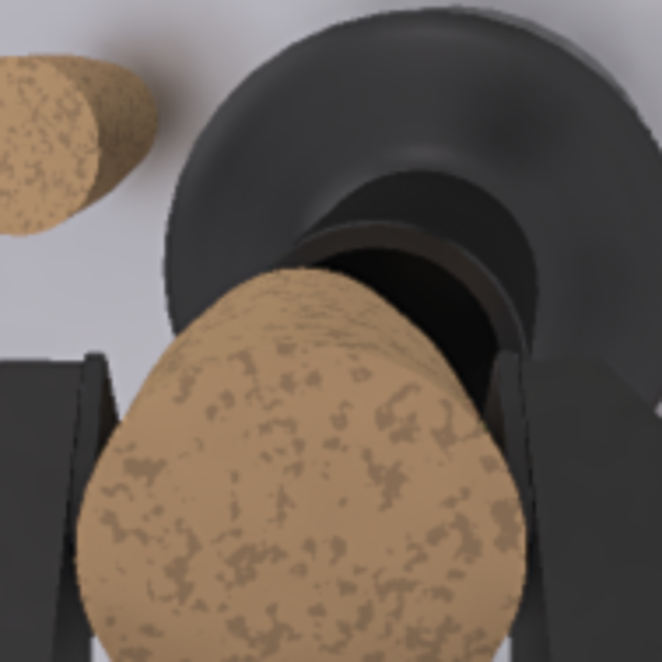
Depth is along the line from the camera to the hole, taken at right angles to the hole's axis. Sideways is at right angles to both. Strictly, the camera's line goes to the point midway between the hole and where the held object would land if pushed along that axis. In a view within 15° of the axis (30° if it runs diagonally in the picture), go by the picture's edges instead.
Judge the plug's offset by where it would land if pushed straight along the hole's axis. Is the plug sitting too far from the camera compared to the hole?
No

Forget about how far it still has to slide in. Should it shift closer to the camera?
No

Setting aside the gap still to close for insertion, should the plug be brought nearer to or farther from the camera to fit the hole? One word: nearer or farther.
farther

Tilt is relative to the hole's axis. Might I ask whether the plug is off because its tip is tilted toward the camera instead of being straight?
No

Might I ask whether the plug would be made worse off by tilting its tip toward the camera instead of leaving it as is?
No

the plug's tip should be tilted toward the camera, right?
yes

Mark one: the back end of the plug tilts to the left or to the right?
right

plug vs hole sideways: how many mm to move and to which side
6.0 mm, right
